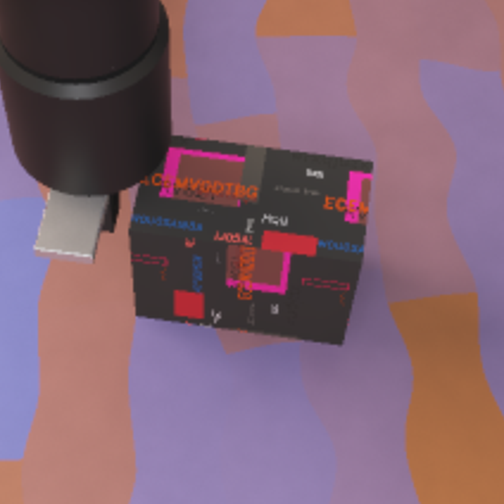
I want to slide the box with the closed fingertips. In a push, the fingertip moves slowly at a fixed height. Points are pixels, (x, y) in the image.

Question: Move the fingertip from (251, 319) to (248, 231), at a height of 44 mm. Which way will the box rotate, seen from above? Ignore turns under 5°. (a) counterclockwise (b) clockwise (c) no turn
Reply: c
